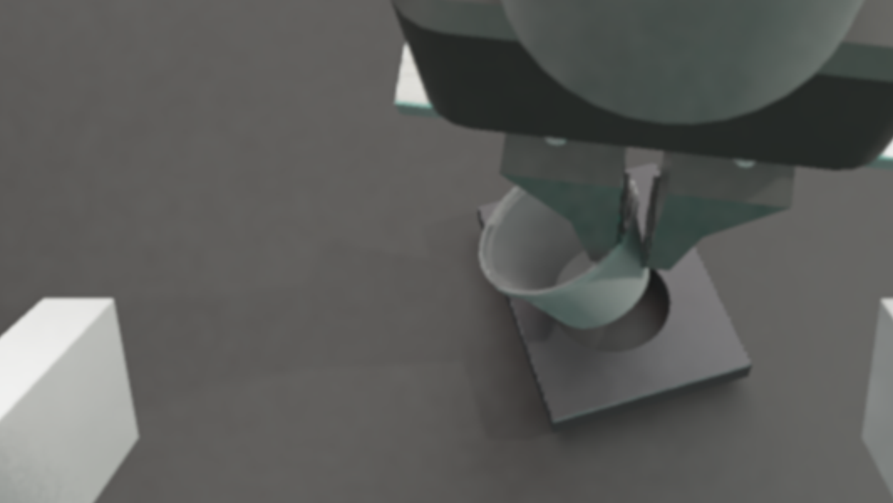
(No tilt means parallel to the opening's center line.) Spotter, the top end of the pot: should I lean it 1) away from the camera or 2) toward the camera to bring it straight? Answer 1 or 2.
2
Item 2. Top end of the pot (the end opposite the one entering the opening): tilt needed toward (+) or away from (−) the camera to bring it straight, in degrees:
4°
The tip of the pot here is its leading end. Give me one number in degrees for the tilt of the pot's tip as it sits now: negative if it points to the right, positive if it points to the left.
-27°
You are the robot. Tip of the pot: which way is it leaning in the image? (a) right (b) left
a
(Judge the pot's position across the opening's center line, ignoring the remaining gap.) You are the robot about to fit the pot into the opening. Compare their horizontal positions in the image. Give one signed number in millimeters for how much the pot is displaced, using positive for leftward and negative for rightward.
+3.6 mm
